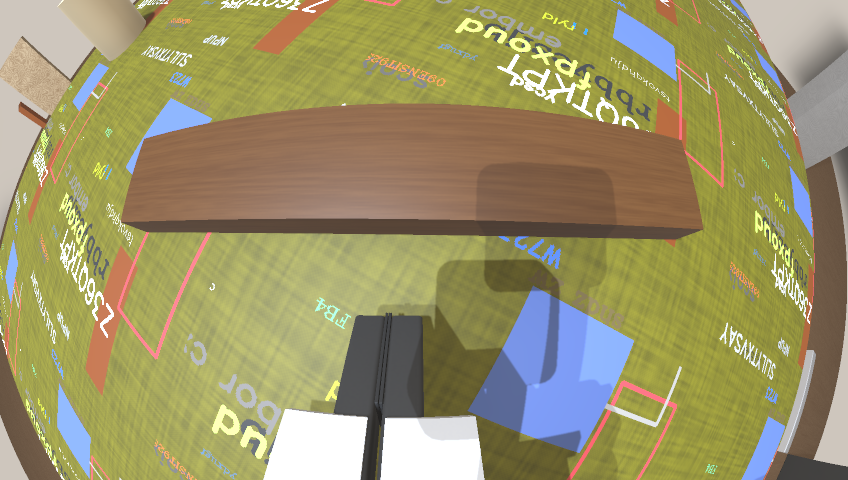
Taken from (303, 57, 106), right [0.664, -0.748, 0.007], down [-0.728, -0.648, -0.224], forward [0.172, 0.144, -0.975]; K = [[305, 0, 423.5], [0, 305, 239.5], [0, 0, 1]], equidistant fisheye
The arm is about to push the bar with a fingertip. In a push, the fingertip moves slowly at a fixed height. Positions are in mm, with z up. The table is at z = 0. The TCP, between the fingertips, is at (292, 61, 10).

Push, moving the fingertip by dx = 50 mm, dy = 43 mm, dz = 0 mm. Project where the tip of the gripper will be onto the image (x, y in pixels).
(397, 140)

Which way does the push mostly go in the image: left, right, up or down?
up

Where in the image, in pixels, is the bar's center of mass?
(395, 168)

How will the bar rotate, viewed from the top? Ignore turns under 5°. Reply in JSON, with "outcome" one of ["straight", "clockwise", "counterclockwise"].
{"outcome": "straight"}

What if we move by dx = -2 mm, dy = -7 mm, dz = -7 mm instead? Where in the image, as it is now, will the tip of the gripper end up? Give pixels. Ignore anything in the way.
(403, 345)

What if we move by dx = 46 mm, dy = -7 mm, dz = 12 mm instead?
(509, 224)

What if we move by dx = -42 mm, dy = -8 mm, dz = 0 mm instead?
(326, 430)

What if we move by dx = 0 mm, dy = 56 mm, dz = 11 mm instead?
(262, 204)

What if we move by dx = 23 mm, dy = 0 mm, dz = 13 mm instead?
(442, 267)
